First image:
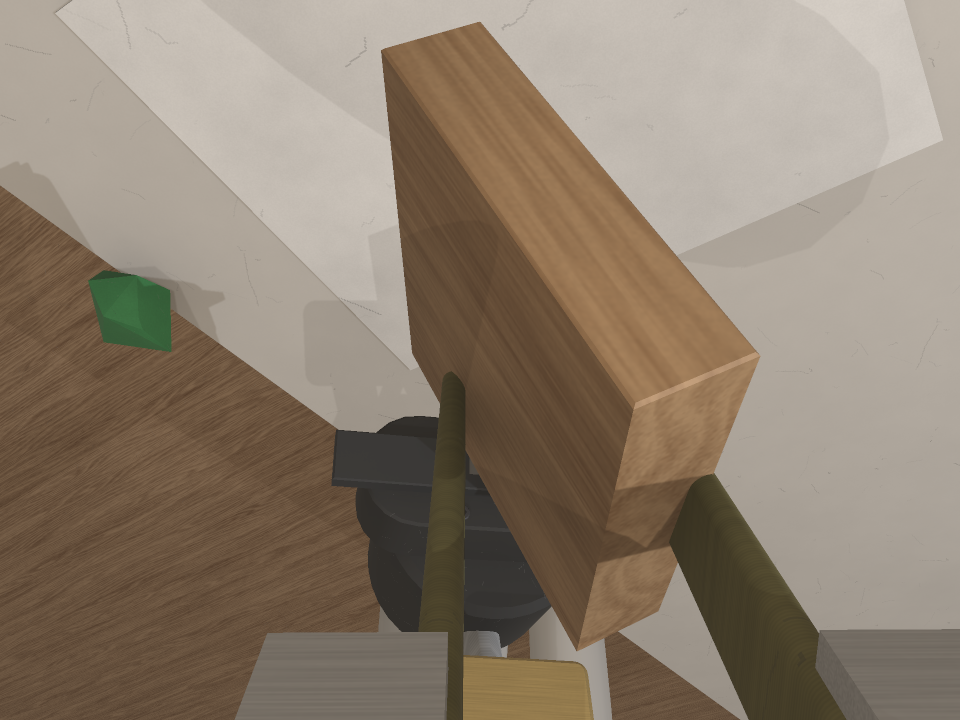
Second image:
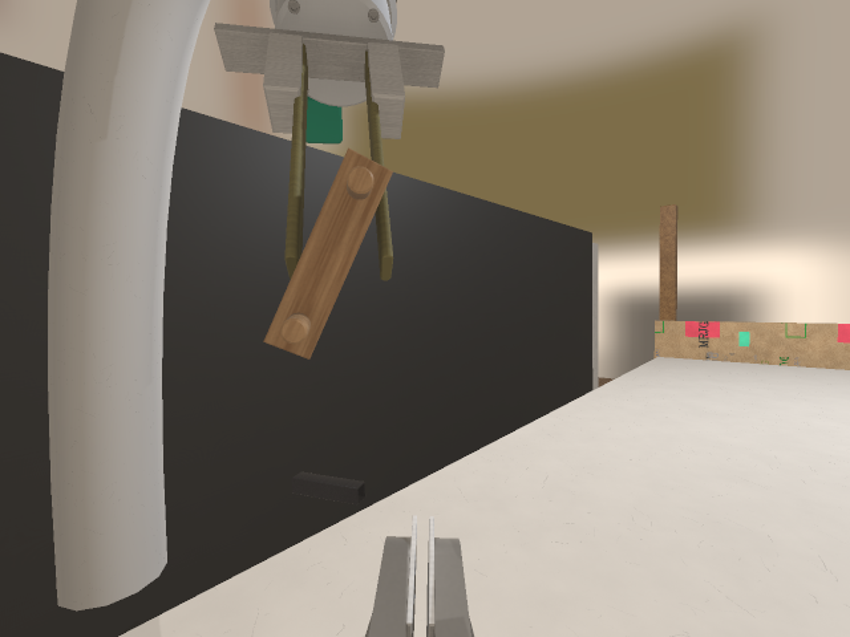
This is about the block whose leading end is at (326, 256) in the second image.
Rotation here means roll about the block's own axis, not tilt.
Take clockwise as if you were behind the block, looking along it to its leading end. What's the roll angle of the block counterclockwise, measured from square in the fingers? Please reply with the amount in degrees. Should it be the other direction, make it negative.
25
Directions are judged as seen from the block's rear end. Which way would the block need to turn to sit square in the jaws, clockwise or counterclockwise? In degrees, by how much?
25 degrees clockwise
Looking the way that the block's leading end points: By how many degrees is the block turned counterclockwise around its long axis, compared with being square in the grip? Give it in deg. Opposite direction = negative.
25
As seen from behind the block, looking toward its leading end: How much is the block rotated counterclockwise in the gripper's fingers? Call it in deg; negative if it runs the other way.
25
